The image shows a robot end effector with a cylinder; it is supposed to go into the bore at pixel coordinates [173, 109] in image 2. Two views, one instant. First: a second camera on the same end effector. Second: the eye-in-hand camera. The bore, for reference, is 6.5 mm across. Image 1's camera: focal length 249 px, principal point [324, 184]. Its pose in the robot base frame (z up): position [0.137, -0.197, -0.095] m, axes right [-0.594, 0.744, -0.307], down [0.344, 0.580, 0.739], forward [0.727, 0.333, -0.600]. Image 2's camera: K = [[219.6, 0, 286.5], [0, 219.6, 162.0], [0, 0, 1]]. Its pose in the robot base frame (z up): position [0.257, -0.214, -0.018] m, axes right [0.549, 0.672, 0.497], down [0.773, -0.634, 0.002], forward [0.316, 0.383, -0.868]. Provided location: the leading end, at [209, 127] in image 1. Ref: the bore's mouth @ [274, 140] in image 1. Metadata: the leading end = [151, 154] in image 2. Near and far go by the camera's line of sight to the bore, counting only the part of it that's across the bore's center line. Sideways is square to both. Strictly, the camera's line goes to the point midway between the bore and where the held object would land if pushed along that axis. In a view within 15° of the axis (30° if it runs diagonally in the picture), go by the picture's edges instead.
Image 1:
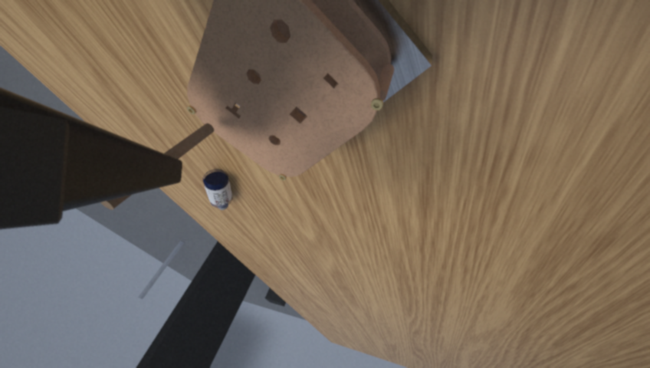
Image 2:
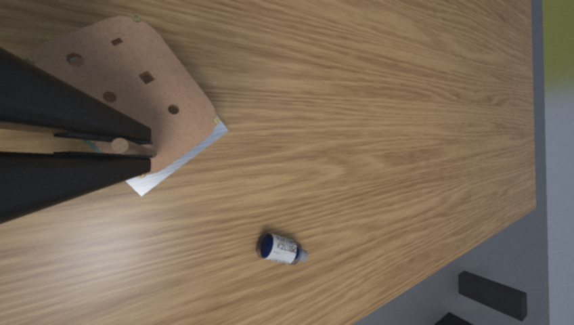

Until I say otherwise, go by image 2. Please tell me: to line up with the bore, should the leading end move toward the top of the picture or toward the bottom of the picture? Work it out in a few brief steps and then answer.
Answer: Leading end at [151, 154], bore at [173, 109]
Gap along the axis ≈ 6.8 mm
Pushed straight in, it lands at [152, 154]
Its miss has a component of 46.2 px toward the bottom of the picture
Scale that way ≈ 1.58 px/mm
Offset = 46.2 / 1.58 = 29.2 mm
Answer: Up

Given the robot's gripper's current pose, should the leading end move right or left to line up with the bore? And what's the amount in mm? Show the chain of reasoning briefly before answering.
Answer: Leading end at [151, 154], bore at [173, 109]
Gap along the axis ≈ 6.8 mm
Pushed straight in, it lands at [152, 154]
Its miss has a component of 21.3 px left
Scale that way ≈ 1.82 px/mm
Offset = 21.3 / 1.82 = 11.7 mm
Answer: Right, 11.7 mm

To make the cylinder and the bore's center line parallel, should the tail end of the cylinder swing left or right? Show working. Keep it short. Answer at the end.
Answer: Leading end at [151, 154]
50 mm back along its center line: [124, 146]
If it were straight, that would be at [147, 150]
The difference has a component of 23.3 px left
At about 3.12 px/mm, that's 23.3 / 3.12 = 7.5 mm
Its tail end leans asin(7.5 / 50) = 9° that way, so its leading end points right
Answer: Right
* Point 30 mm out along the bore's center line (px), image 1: [244, 184]
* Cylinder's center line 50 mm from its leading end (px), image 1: [118, 195]
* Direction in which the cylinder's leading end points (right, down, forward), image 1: [0.31, -0.63, 0.71]
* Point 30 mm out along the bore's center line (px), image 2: [176, 97]
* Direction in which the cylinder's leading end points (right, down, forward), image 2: [-0.36, 0.02, 0.93]
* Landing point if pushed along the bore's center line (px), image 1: [217, 119]

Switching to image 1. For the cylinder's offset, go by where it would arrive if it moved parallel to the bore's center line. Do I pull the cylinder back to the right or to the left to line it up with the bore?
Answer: right

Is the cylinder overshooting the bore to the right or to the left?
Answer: left
